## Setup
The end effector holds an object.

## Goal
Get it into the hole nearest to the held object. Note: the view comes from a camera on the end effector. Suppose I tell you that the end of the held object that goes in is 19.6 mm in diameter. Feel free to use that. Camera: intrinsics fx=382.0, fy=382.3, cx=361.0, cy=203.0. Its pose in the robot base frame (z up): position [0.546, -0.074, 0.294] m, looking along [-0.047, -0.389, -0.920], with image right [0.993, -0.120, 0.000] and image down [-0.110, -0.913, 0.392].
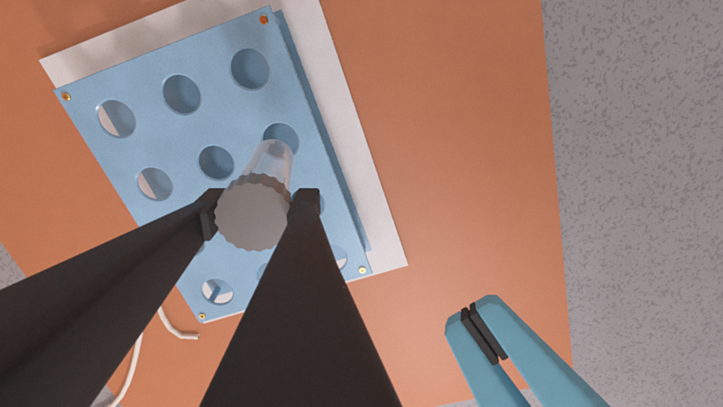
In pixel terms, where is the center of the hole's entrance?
(280, 141)
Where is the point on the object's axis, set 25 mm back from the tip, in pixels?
(268, 175)
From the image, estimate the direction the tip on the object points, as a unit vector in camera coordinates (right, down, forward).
[-0.12, -0.39, 0.91]
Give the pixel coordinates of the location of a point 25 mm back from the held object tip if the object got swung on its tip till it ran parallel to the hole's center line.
(261, 175)
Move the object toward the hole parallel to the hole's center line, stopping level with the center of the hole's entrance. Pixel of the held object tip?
(286, 141)
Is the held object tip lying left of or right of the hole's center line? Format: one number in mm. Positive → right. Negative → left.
3.7
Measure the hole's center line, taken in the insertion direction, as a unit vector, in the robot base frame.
[0.00, 0.00, -1.00]
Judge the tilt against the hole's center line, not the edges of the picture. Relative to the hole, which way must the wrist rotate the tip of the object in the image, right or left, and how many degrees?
Right, 7 degrees
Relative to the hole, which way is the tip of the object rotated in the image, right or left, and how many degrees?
Left, 7 degrees
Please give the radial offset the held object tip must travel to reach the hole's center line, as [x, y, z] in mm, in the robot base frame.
[-3.7, 0.4, 0.0]
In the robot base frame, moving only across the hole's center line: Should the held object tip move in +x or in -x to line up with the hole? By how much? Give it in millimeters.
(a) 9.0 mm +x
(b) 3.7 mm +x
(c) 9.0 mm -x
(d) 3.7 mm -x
d
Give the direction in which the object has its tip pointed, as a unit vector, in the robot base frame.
[-0.12, 0.01, -0.99]
